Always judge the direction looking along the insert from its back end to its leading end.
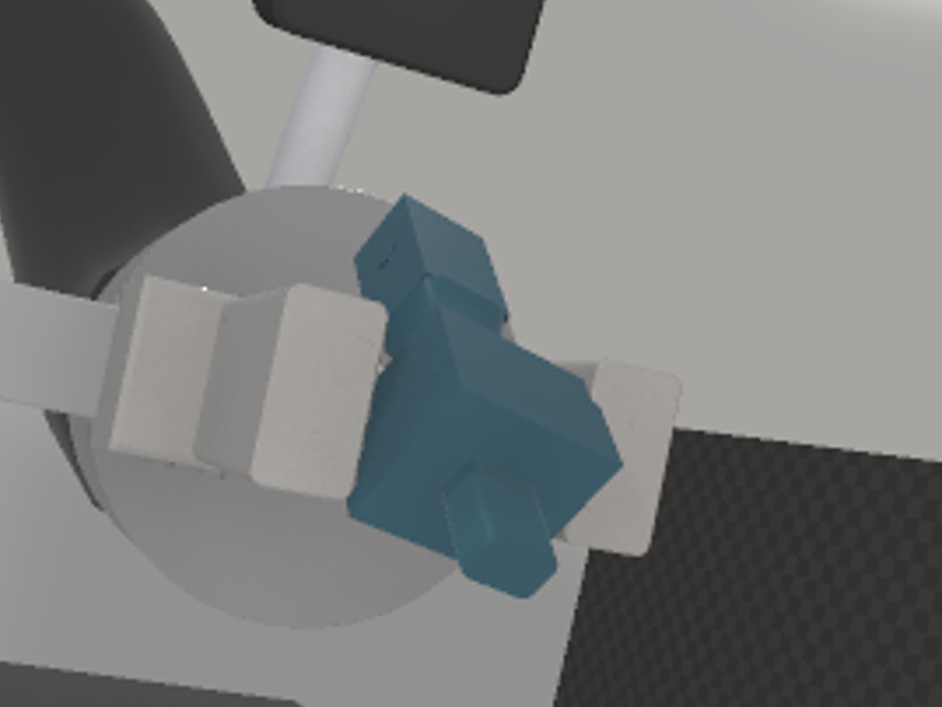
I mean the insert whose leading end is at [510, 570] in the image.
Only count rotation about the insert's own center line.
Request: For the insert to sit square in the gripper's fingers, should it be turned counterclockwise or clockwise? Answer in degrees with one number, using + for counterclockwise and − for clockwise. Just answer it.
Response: -15.7
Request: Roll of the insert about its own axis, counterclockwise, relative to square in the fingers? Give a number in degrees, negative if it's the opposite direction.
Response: +15.7
